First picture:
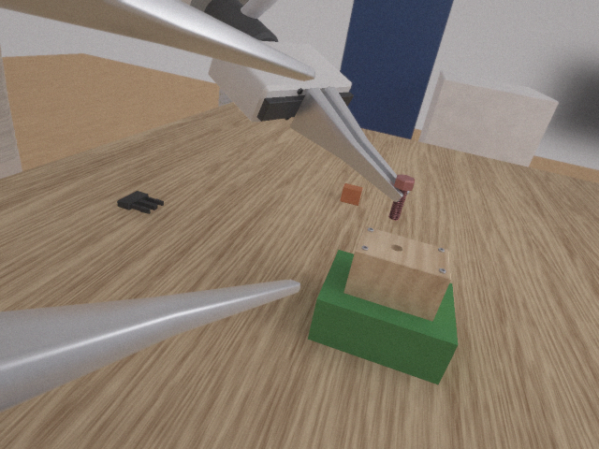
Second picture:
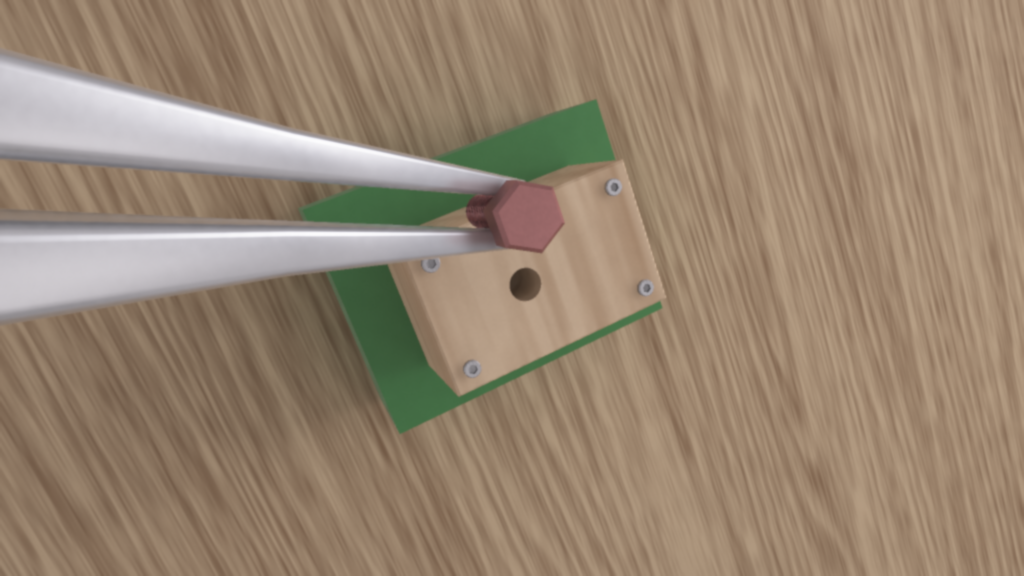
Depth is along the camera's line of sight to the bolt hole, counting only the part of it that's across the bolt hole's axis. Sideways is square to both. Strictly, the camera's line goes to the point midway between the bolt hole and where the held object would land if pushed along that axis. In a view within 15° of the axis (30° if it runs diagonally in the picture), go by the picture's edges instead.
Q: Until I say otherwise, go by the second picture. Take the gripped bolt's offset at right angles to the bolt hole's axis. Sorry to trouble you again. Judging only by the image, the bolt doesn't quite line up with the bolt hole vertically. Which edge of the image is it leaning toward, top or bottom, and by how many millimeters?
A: Top, 14.8 mm
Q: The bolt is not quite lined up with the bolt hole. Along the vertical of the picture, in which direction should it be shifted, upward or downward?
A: Downward
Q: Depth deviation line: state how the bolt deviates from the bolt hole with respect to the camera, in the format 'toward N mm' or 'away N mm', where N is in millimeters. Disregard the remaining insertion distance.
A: toward 18.2 mm
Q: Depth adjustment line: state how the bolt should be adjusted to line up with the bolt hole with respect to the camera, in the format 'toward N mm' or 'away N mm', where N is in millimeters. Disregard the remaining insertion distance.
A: away 18.2 mm
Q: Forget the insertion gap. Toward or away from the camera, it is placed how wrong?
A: Too much toward the camera
